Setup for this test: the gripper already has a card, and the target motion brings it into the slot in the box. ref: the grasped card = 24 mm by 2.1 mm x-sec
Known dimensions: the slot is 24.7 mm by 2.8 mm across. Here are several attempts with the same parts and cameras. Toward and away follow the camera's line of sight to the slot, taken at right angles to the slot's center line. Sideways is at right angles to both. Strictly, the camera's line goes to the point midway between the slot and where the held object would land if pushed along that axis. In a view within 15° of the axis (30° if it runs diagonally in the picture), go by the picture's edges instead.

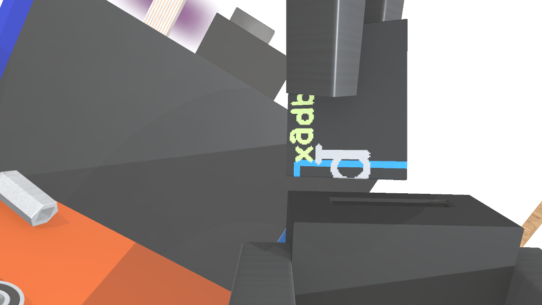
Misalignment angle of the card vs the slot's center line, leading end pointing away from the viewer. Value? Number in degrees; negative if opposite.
-18

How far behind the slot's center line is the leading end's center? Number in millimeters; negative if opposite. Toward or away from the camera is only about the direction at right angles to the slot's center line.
-3.6

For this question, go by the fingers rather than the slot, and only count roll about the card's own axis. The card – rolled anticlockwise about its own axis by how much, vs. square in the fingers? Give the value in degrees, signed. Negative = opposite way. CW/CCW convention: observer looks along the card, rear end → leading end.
24

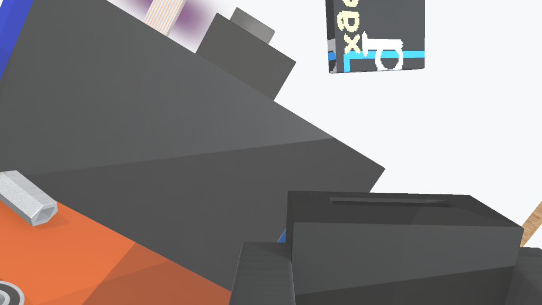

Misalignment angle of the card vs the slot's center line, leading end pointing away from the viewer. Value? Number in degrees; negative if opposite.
-2

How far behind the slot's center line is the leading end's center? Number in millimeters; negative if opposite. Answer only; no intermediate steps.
0.3

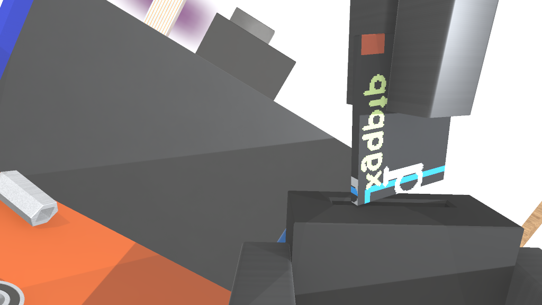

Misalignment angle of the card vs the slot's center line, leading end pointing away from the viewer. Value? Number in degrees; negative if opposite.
6

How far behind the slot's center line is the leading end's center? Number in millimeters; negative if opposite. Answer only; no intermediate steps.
2.8

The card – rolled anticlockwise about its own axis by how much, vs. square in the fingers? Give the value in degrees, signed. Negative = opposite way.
0
